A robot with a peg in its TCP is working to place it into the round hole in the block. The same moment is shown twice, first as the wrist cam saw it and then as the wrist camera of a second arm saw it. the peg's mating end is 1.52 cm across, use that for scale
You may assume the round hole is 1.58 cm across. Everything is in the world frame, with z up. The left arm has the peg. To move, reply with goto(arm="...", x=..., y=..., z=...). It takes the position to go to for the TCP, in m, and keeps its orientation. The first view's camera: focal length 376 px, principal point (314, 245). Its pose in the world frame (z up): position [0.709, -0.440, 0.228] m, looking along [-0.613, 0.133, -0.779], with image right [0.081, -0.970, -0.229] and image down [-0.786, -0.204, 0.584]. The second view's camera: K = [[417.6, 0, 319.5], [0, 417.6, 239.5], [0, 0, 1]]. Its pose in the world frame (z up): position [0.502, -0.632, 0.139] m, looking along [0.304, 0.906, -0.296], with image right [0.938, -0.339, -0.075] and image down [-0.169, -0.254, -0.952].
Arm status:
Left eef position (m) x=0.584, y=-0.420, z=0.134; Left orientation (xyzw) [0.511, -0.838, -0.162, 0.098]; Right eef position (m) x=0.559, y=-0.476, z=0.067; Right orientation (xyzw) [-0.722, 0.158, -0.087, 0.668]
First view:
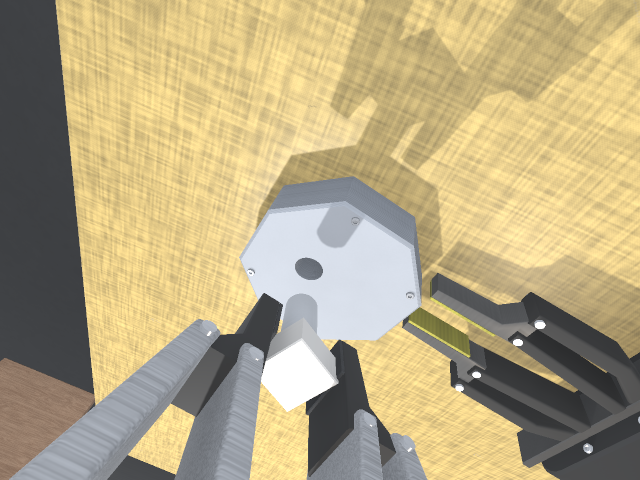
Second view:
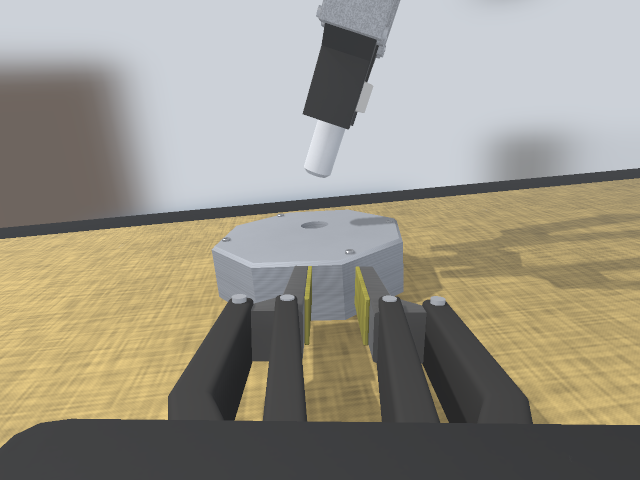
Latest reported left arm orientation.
[0.511, -0.838, -0.162, 0.098]
